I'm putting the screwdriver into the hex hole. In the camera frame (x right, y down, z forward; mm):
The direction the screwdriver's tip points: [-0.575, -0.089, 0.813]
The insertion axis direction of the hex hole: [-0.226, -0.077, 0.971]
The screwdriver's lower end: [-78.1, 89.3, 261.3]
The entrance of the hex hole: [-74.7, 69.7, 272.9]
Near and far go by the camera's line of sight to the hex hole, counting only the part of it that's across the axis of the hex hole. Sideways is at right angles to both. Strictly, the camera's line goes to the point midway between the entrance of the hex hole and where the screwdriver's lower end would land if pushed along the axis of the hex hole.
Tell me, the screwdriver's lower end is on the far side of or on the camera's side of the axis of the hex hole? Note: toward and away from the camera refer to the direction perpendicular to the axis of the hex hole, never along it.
far side

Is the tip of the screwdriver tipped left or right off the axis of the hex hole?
left

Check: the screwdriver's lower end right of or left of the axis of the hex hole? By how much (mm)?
left, 3.3 mm
